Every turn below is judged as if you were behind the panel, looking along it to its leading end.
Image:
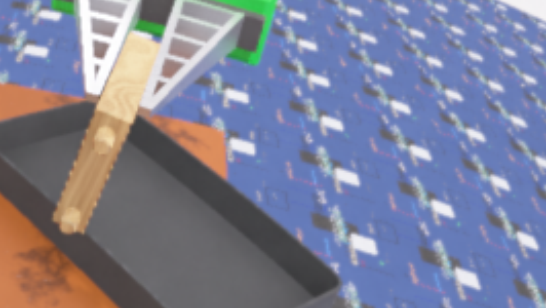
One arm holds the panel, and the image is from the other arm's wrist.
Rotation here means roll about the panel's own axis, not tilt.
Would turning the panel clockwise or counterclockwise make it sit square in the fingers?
clockwise
